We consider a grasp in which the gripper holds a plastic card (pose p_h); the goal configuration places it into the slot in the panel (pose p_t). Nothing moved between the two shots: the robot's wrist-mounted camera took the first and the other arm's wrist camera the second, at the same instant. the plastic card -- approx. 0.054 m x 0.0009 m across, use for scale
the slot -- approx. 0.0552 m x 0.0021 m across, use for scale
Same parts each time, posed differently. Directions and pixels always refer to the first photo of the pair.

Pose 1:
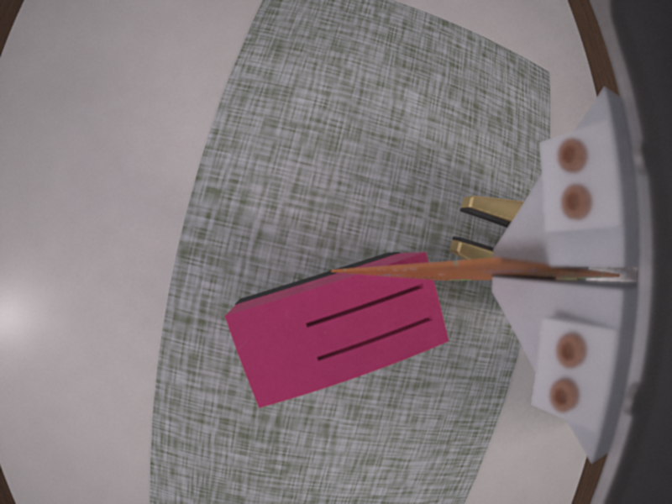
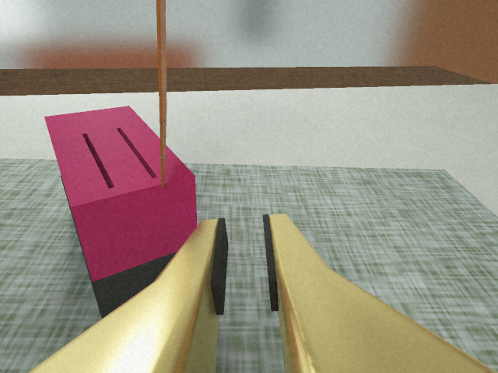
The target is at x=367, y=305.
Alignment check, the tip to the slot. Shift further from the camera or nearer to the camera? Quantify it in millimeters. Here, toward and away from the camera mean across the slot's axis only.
Nearer, 4 mm

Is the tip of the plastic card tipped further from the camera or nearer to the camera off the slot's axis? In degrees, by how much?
Nearer, 10.0°

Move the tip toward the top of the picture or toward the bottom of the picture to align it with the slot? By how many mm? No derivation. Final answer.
Down, 15 mm

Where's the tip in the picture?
x=391, y=275

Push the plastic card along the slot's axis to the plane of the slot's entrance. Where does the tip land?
x=387, y=275

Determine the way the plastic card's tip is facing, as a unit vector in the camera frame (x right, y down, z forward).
[-0.35, 0.07, 0.93]

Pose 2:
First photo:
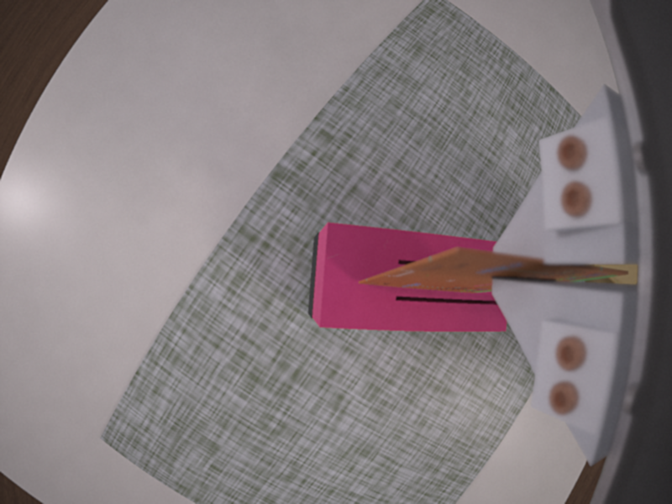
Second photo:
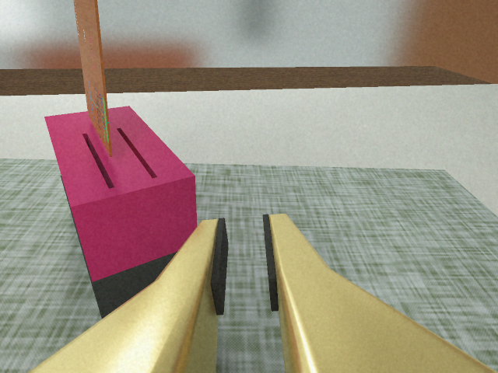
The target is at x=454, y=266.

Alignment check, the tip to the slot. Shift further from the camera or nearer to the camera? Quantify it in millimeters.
Further, 19 mm

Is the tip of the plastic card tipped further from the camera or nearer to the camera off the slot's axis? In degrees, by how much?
Further, 0.5°

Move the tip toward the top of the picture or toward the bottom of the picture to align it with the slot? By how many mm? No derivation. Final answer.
Up, 9 mm

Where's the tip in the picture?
x=418, y=287

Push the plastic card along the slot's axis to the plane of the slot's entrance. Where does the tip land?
x=416, y=287

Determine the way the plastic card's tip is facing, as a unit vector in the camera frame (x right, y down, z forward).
[-0.14, 0.15, 0.98]

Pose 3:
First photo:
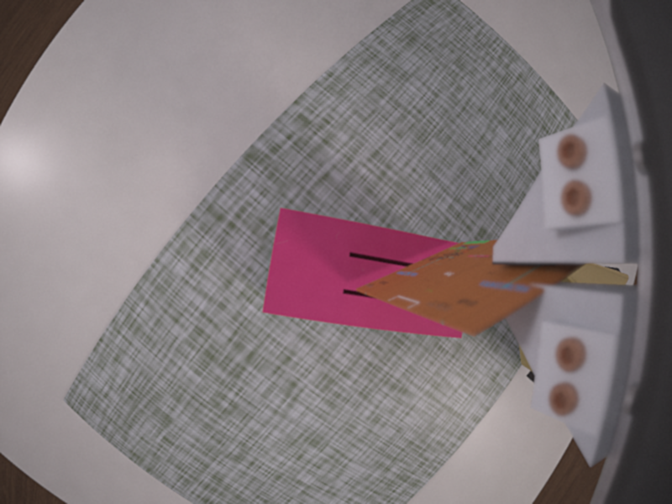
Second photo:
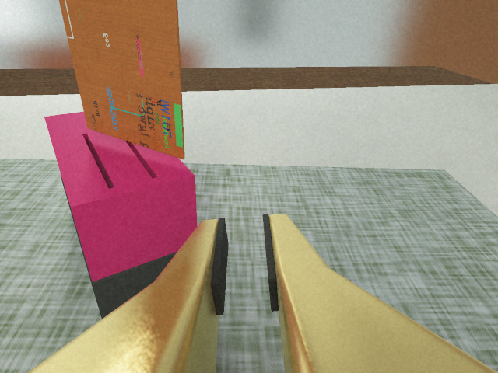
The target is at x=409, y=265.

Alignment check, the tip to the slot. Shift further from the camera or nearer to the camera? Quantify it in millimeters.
0 mm

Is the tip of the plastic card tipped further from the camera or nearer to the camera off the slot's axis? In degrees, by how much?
Nearer, 2.1°

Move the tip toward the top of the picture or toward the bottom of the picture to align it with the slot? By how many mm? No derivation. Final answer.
0 mm

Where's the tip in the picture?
x=412, y=265

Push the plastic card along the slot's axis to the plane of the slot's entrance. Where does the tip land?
x=409, y=265

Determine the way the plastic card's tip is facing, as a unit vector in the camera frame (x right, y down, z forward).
[-0.19, 0.01, 0.98]
